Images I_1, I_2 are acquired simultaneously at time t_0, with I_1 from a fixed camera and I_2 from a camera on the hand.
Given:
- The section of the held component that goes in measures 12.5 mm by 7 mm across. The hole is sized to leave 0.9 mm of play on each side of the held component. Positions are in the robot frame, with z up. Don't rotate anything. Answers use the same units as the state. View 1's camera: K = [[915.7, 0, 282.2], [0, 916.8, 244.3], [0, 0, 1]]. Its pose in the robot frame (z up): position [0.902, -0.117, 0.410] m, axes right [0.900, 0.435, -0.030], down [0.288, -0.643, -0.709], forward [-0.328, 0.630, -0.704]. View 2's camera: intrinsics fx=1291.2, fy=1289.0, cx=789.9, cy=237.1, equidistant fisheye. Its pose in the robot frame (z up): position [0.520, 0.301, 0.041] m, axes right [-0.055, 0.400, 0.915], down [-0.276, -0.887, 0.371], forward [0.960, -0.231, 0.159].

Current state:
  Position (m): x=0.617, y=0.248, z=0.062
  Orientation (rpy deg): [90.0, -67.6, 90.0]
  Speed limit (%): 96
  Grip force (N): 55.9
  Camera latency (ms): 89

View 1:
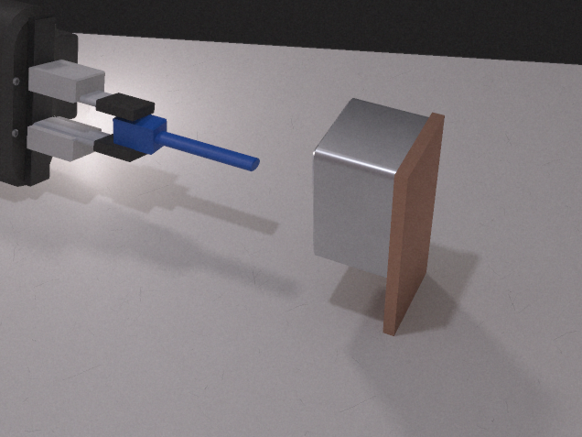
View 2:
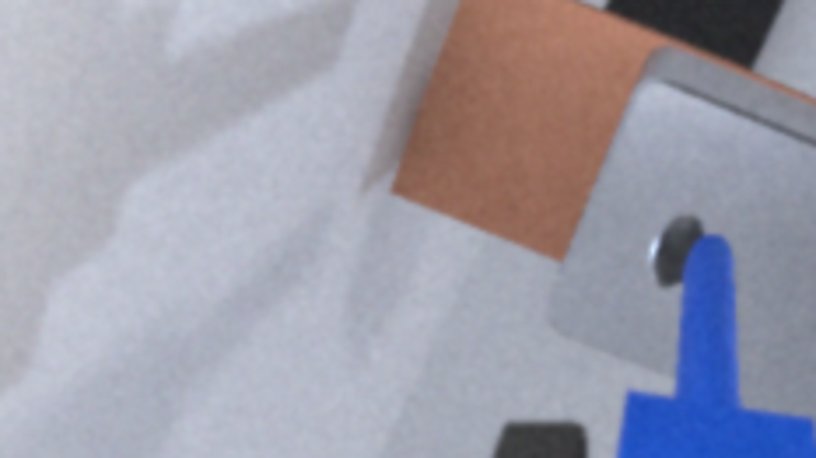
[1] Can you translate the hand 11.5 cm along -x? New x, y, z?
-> x=0.502, y=0.248, z=0.062
